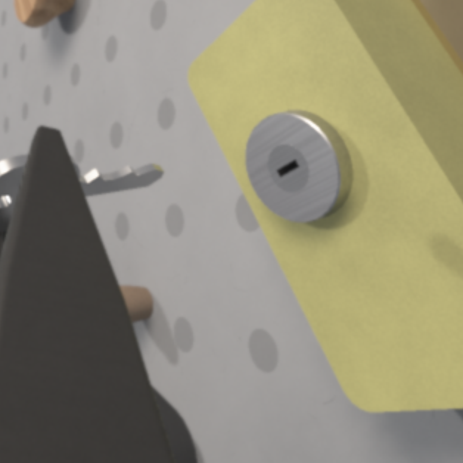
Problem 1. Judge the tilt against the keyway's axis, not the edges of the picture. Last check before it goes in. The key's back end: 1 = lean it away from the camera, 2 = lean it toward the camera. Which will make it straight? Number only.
2

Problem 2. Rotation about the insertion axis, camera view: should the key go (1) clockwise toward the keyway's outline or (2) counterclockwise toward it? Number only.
1

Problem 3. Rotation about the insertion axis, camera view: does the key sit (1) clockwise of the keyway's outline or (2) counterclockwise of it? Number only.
2

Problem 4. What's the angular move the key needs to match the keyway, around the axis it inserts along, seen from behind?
21 degrees clockwise

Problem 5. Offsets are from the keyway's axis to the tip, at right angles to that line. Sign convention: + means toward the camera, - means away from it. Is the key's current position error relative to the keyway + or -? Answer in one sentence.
The error is -.

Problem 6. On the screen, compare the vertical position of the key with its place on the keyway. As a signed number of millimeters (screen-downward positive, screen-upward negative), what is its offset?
-8.1 mm

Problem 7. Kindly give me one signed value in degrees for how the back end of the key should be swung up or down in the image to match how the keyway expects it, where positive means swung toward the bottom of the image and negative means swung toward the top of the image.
+5°

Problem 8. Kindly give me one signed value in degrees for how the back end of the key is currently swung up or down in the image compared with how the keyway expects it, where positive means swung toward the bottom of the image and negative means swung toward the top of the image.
-5°
